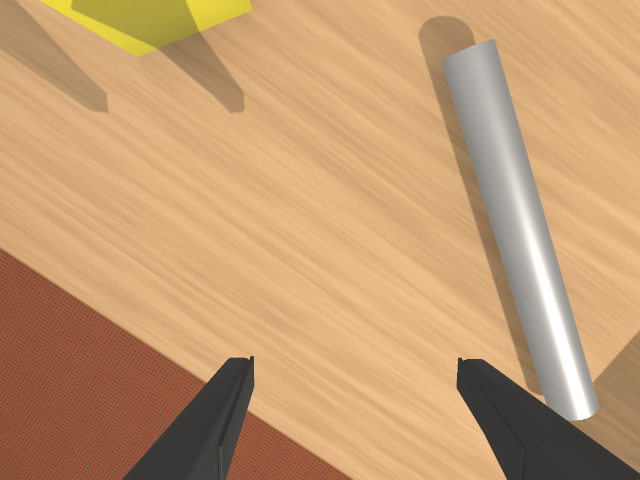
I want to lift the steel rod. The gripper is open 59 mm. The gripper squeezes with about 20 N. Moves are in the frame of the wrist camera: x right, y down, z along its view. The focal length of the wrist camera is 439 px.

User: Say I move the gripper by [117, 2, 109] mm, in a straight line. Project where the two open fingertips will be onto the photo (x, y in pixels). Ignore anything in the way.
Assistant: [502, 314] and [612, 314]

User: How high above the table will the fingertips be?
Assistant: 23 mm

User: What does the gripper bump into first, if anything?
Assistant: Nothing

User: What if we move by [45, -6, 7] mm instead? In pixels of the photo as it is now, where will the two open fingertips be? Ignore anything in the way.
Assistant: [403, 343] and [596, 344]

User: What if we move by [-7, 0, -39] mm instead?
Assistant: [188, 429] and [481, 431]

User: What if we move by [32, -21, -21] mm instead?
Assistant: [371, 311] and [613, 312]

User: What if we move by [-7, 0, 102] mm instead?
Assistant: [269, 313] and [382, 313]

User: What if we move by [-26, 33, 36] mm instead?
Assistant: [198, 430] and [357, 431]

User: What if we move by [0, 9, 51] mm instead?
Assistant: [272, 355] and [418, 355]
